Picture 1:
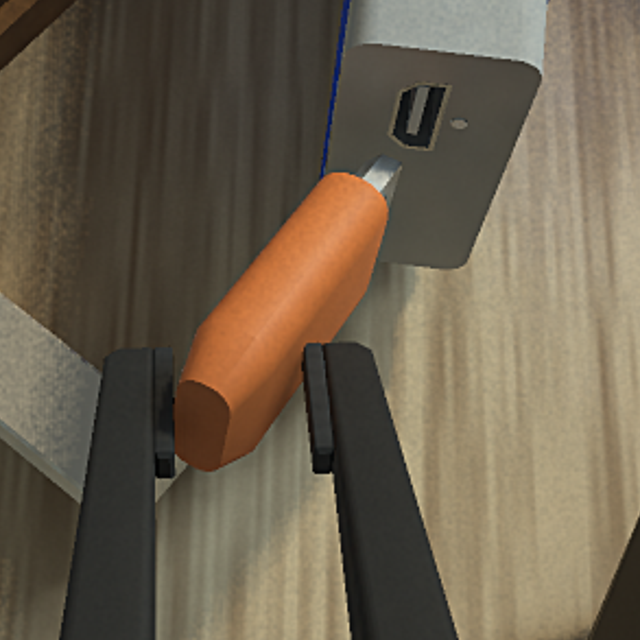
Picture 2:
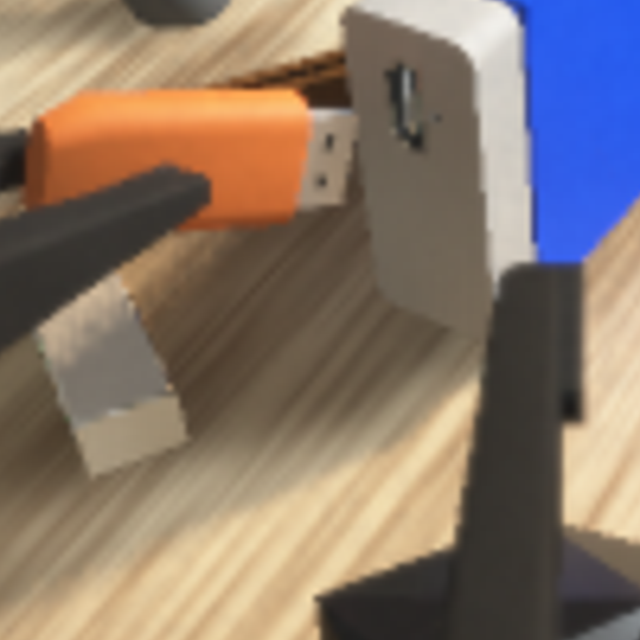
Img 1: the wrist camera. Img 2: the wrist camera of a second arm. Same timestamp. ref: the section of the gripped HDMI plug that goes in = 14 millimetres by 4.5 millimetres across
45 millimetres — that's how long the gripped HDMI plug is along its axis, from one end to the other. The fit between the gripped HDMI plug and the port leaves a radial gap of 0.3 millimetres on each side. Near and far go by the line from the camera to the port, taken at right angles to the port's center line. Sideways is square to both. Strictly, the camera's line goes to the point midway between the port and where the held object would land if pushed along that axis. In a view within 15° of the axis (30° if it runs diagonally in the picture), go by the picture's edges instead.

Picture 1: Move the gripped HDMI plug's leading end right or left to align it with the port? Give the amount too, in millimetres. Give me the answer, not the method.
right, 4 mm
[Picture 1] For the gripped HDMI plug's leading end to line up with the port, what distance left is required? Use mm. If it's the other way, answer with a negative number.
-4
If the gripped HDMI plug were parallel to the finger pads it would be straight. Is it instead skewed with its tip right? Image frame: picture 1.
yes
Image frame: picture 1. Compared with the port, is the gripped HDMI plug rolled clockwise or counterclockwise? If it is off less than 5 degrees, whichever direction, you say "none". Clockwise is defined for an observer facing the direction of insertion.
none
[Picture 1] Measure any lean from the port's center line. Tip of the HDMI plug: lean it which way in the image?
Left
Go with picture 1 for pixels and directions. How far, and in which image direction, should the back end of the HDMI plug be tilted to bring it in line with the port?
19° to the right
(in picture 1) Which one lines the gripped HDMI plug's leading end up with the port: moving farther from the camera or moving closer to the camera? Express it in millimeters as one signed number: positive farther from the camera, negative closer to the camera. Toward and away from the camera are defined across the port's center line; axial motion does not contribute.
-3
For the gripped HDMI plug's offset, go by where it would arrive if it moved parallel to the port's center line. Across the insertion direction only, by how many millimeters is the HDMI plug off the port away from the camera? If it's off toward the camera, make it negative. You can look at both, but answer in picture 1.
+3 mm
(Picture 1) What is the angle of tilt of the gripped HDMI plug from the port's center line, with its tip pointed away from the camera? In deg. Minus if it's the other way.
+25
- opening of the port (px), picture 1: (417, 116)
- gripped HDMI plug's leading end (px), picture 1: (374, 197)
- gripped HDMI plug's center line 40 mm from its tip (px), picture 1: (222, 396)
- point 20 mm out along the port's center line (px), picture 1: (401, 259)
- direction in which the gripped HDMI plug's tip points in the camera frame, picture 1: [0.49, -0.60, 0.63]
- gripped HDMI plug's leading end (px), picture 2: (343, 154)
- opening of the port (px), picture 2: (405, 105)
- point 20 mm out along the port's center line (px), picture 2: (319, 180)
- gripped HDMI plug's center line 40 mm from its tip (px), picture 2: (75, 167)
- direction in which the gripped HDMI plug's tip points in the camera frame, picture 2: [0.74, -0.09, 0.67]
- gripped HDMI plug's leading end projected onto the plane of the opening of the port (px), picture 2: (385, 116)
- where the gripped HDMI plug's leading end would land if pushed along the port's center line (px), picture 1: (382, 126)
